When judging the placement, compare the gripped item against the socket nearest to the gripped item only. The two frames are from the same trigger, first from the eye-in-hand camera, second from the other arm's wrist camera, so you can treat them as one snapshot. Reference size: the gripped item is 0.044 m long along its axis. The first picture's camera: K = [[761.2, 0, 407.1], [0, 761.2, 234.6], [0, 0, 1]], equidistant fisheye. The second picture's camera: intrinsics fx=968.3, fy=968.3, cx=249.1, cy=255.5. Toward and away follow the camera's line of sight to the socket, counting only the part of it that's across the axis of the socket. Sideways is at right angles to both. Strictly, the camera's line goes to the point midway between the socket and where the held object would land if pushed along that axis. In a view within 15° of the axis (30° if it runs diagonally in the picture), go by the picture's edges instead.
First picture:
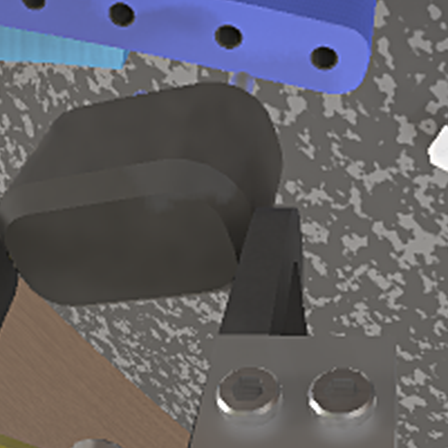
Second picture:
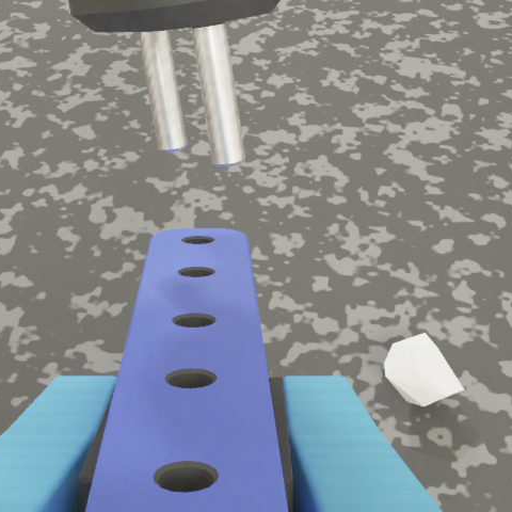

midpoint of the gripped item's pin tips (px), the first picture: [192, 90]
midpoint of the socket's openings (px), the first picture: [276, 47]
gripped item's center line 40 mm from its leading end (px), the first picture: [124, 233]
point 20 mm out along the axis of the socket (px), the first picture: [258, 110]
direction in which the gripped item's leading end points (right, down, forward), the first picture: [0.00, -0.62, 0.78]
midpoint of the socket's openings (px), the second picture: [197, 254]
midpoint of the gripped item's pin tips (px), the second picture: [199, 156]
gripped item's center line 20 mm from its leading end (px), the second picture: [176, 11]
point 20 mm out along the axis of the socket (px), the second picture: [195, 128]
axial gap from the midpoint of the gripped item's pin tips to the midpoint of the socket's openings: 17.7 mm
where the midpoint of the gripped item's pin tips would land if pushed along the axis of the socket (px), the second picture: [201, 277]
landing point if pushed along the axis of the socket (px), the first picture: [213, 36]
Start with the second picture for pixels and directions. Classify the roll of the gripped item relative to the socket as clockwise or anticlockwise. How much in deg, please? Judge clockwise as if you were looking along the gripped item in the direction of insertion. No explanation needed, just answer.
anticlockwise, 25°
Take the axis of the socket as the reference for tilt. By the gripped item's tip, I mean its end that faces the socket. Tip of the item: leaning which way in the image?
Right
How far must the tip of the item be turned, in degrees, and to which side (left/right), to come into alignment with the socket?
8 degrees, left
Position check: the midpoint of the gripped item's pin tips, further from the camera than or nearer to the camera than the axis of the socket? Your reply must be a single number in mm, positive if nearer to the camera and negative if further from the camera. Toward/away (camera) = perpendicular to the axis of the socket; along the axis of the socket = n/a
12.4
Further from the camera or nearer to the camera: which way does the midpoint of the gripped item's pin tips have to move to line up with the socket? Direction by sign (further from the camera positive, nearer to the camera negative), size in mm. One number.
12.4
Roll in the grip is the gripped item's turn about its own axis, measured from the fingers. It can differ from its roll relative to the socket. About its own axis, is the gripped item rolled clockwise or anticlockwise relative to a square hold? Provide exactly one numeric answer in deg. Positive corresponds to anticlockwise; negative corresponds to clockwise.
9
